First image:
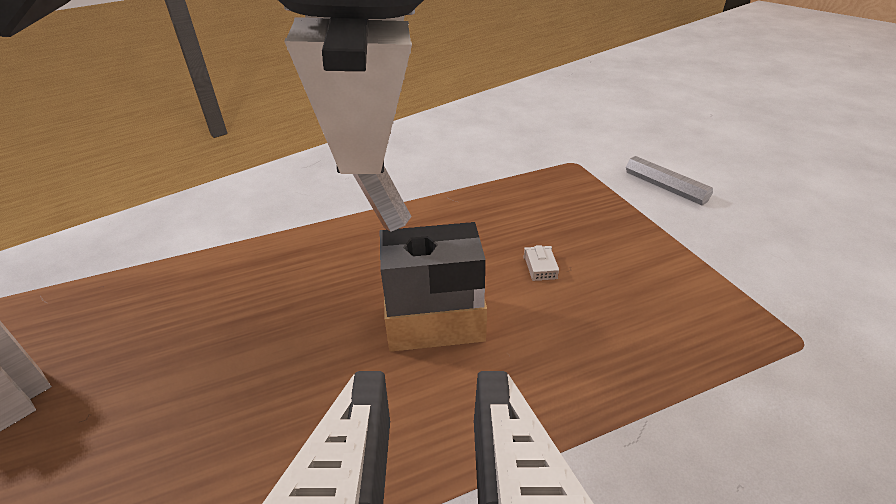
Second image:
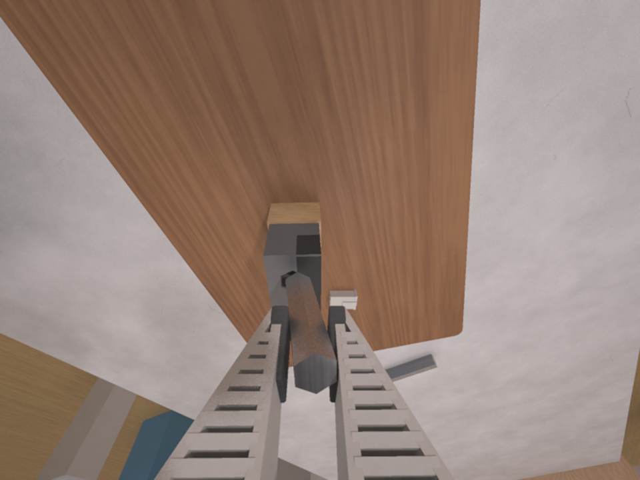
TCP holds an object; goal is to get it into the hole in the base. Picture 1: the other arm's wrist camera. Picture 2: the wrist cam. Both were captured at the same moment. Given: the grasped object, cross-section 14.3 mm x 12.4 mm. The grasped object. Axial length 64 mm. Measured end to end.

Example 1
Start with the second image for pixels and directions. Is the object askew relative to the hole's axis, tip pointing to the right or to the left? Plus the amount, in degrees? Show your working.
Tip at (298, 284)
50 mm back along its center line: (310, 344)
If it were straight, that would be at (295, 383)
The difference has a component of 12.5 px to the right
At about 2.85 px/mm, that's 12.5 / 2.85 = 4.4 mm
Its back end leans asin(4.4 / 50) = 5° that way, so its tip points to the left
Answer: 5 deg left
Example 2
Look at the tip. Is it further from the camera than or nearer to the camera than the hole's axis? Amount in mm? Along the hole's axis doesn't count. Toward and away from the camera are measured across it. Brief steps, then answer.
The second image: tip at (298, 284), hole at (293, 281)
The first image: tip at (397, 222), hole at (420, 246)
Let g be the gap along the axis, d the offset away from the second image's camera, and s the offset to the right in the second image
s ≈ 2.7 mm
In the second image it looks 1.7 mm out along the axis: 0.7 g + 0.71 d - 0.01 s = 1.7
In the first image it looks -9.8 mm across the axis (right is positive): 1.0 d + 0.05 s = -9.8
Solving: g = 12.5 mm, d = -9.9 mm
Answer: 9.9 mm nearer
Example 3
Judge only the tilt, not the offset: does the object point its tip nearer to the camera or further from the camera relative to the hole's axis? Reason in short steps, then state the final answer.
If it were straight, the object would be seen about 45° from end-on
It's seen about 24° from end-on
Its back end leans 45 - 24 = 21° nearer to the camera, so its tip points further from the camera
Answer: Further
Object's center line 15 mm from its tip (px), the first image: (383, 196)
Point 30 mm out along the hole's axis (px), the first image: (416, 192)
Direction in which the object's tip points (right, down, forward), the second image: [-0.15, -0.25, 0.96]
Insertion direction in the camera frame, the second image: [-0.04, -0.59, 0.81]
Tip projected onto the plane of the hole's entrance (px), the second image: (298, 268)
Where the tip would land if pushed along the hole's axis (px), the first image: (400, 243)
